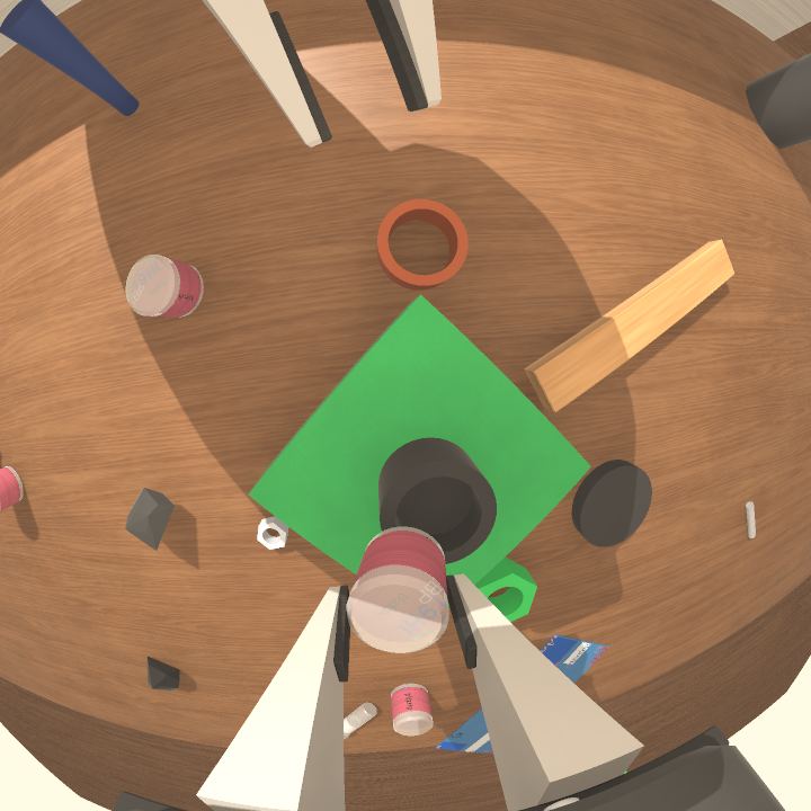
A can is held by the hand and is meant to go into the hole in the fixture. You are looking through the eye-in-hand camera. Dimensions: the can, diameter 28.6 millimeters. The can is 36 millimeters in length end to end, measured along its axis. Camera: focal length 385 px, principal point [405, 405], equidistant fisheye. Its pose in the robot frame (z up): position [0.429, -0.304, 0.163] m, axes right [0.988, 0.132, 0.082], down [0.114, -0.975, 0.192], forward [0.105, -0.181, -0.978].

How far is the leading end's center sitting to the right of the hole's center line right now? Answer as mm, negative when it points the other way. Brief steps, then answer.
Leading end at [404, 560], hole at [439, 517]
Gap along the axis ≈ 7.2 mm
Pushed straight in, it lands at [402, 549]
Its miss has a component of 43.3 px to the left
Scale that way ≈ 2.74 px/mm
Offset = 43.3 / 2.74 = 15.8 mm
=> -15.8

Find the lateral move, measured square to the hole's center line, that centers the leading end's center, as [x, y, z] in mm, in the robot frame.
[11.4, 14.9, 0.0]

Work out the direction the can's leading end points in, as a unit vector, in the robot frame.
[0.15, -0.07, -0.99]

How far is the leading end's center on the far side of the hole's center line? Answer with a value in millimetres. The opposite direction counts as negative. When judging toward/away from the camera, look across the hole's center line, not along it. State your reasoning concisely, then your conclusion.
Leading end at [404, 560], hole at [439, 517]
Gap along the axis ≈ 7.2 mm
Pushed straight in, it lands at [402, 549]
Its miss has a component of 23.4 px further from the camera
Scale that way ≈ 2.3 px/mm
Offset = 23.4 / 2.3 = 10.2 mm
=> 10.2

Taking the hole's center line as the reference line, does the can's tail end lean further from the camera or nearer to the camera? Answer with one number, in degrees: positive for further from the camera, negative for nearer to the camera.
-7

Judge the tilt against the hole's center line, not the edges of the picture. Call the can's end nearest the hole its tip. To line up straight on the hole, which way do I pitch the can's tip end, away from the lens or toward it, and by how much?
Toward the lens, 7°

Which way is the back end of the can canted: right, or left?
It's canted left.

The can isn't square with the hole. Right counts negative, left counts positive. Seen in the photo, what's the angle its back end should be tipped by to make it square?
-7°

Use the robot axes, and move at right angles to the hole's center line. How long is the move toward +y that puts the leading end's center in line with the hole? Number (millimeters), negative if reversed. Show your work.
Move to the right ≈ 15.8 mm, along [0.94, 0.34, 0.00]
Move further from the camera ≈ -10.2 mm, along [0.34, -0.94, 0.00]
y: 15.8 × 0.34 + -10.2 × -0.94 = 15.0 mm
=> 15.0
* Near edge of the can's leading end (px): [397, 530]
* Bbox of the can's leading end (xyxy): [370, 529, 439, 588]
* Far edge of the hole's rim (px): [446, 551]
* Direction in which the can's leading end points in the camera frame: [0.06, -0.10, 0.99]
